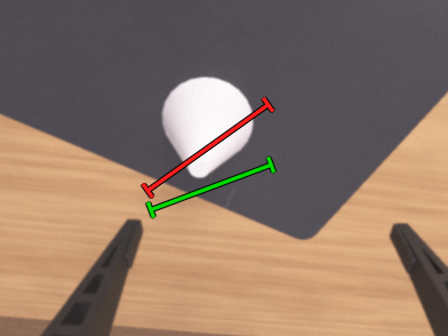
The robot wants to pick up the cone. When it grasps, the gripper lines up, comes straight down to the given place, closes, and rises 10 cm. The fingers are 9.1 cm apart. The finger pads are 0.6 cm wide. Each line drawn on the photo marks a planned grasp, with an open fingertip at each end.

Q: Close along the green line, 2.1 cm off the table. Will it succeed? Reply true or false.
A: false
